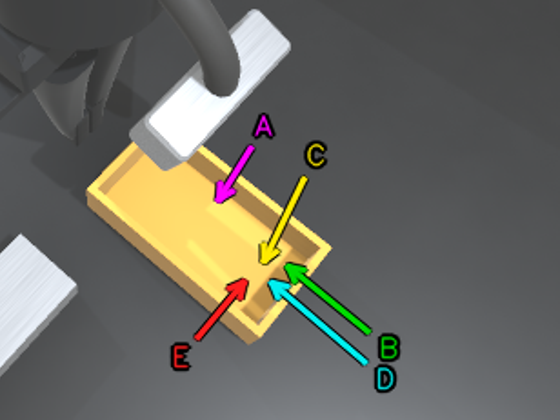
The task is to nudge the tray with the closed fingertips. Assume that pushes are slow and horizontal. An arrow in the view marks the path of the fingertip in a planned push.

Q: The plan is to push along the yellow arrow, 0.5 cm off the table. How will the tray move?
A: It slides, and turns clockwise by about 30° (seen from above).
